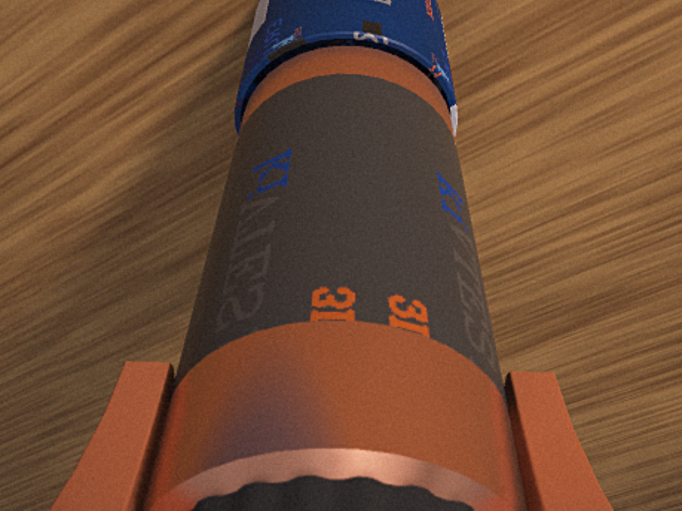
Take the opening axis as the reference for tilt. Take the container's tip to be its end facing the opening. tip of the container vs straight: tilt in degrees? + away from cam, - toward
+6°

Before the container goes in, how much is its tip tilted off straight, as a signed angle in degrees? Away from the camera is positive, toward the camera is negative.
+6°

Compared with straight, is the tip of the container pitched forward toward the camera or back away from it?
The tip is pitched back away from the camera.
